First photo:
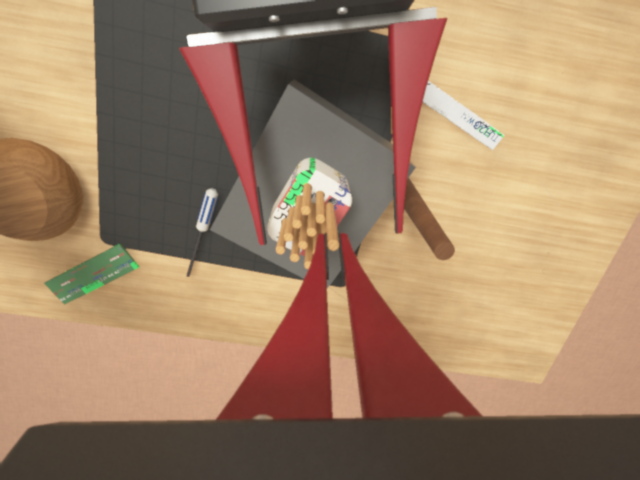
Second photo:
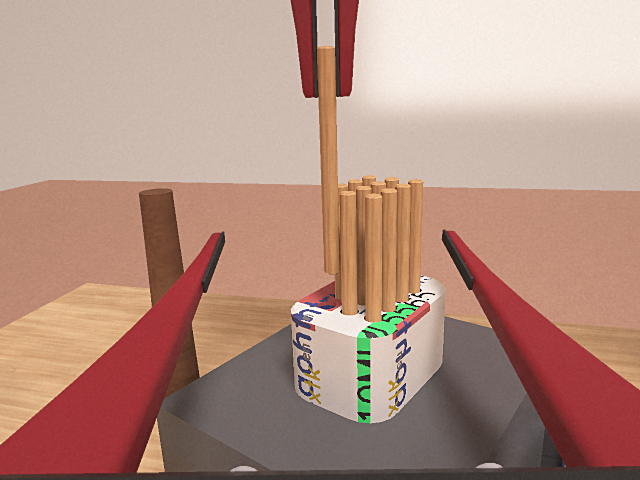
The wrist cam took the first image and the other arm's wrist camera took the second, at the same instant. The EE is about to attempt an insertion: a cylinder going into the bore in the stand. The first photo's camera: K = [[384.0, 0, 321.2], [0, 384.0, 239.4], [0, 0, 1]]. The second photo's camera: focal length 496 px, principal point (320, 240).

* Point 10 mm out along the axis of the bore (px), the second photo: (326, 279)
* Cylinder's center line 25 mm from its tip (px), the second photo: (330, 203)
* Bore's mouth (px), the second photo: (327, 305)
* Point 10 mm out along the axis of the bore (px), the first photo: (332, 207)
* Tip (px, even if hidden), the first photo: (329, 206)
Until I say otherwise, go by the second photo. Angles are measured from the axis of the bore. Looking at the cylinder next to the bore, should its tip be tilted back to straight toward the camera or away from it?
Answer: Its tip should be tilted back toward the camera.
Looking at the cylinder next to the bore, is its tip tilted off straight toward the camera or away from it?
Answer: Its tip is tilted off away from the camera.
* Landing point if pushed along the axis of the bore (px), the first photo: (329, 199)
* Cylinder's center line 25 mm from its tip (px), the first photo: (330, 217)
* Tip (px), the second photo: (331, 271)
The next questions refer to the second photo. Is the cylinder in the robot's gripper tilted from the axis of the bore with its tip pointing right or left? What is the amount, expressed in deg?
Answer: 0 degrees
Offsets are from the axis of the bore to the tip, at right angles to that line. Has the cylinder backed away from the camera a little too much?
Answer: No
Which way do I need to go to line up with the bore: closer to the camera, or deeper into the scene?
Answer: Deeper into the scene.
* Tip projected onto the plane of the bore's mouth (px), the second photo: (332, 307)
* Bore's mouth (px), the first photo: (332, 202)
